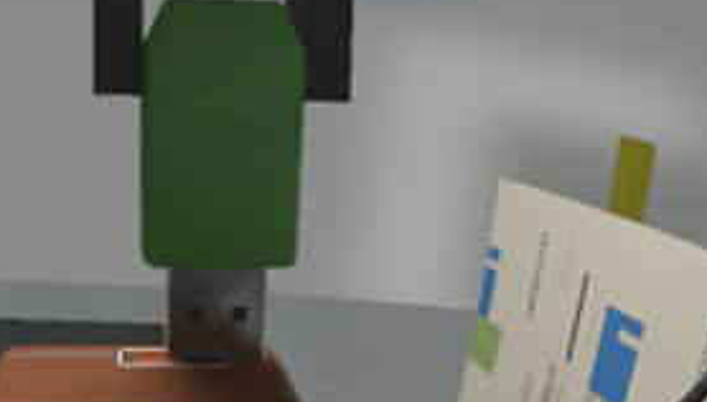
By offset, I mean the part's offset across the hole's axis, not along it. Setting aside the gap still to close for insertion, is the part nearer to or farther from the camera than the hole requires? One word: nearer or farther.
farther

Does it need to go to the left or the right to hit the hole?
left

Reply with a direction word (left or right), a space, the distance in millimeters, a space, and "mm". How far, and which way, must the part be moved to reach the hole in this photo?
left 5.0 mm

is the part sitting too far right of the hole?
yes
